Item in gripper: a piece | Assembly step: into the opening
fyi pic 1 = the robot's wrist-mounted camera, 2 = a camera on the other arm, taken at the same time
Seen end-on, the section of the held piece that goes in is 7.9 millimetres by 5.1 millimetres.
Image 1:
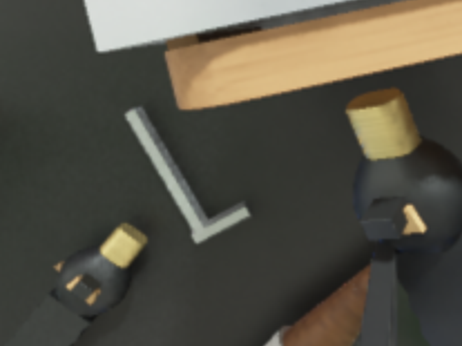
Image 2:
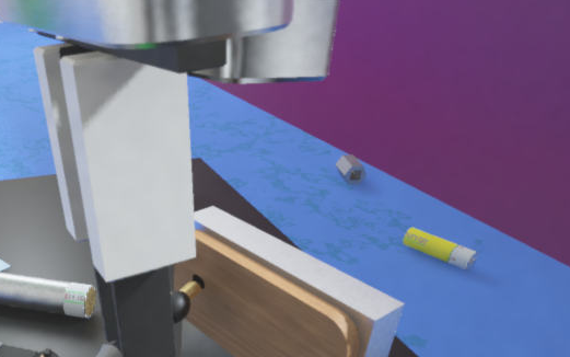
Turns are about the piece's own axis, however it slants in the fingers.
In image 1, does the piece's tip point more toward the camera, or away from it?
toward
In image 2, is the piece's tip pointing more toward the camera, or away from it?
away
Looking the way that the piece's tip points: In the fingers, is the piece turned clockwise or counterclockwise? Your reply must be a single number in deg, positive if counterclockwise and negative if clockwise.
21
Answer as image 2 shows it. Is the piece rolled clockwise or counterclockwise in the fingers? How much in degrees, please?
counterclockwise, 21 deg
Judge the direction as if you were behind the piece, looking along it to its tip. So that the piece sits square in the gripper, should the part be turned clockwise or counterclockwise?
clockwise
